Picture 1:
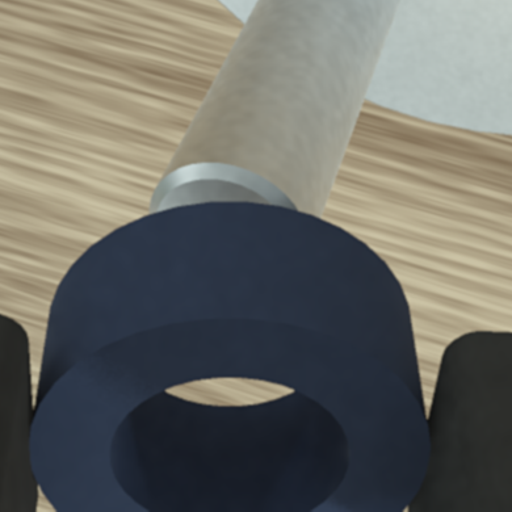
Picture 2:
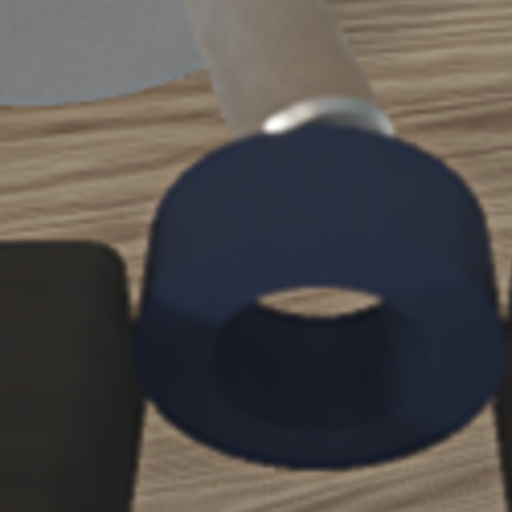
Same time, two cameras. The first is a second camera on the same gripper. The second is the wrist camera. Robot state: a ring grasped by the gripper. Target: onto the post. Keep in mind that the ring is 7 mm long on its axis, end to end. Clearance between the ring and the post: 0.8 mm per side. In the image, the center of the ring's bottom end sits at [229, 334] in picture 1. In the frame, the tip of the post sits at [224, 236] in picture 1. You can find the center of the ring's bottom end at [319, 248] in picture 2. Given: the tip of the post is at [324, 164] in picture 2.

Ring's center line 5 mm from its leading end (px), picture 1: [229, 420]
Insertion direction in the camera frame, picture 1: [0.28, -0.57, 0.77]
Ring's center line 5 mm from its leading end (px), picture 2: [319, 328]
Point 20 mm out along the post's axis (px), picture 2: [468, 485]
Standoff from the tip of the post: 6.0 mm
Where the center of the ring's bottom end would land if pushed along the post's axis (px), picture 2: [287, 168]
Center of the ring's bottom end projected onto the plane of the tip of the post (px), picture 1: [264, 249]
